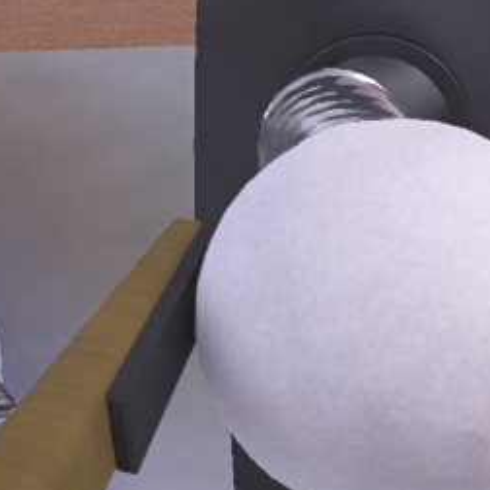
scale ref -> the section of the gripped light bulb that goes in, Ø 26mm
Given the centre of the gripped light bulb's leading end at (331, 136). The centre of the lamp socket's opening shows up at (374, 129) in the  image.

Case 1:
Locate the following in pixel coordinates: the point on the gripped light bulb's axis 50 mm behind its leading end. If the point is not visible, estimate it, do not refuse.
(390, 297)
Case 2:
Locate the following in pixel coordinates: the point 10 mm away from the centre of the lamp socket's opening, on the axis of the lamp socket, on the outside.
(370, 149)
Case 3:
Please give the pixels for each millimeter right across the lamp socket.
5.6
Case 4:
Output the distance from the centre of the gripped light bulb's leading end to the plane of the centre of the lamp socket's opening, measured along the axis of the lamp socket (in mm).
6.9 mm
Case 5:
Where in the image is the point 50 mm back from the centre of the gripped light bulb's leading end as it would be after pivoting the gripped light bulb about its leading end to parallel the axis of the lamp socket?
(277, 286)
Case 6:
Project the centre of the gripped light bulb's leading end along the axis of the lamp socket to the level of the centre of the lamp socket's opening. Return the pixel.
(336, 123)
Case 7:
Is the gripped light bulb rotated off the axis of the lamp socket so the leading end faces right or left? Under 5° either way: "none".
Left
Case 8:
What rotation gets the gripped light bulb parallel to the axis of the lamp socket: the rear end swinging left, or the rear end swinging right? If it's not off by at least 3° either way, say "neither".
Left
